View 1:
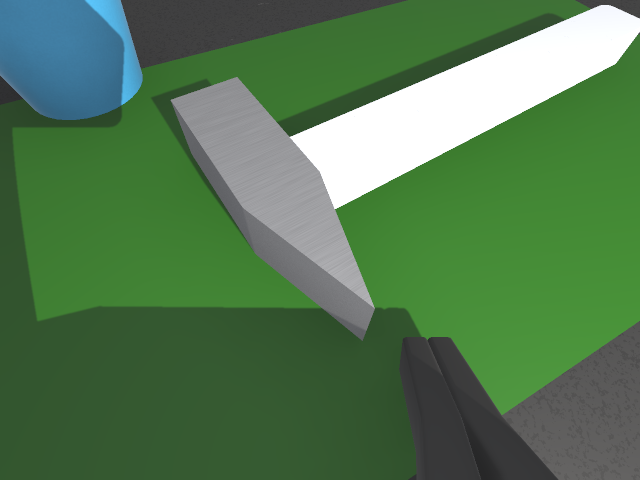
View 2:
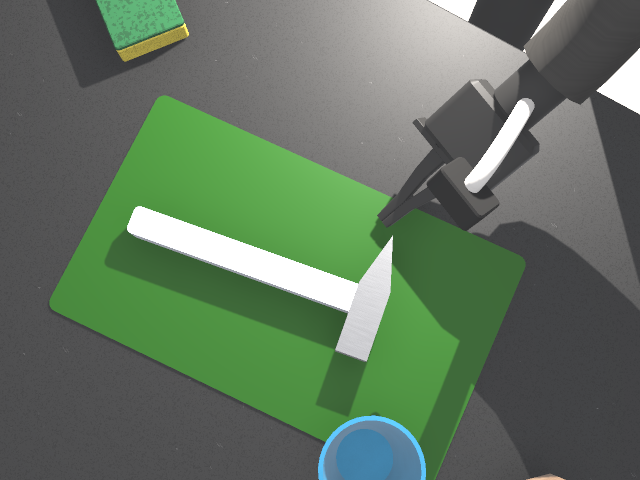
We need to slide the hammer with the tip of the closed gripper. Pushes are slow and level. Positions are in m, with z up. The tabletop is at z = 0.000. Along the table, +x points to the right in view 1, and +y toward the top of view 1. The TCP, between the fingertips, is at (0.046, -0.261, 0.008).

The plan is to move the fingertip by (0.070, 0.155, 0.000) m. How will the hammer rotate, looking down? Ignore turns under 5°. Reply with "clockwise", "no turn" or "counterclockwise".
counterclockwise

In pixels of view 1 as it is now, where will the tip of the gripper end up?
(506, 65)

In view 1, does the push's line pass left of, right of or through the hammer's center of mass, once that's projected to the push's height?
Right of it

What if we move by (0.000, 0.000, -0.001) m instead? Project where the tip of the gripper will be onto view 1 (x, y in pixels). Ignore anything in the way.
(424, 355)
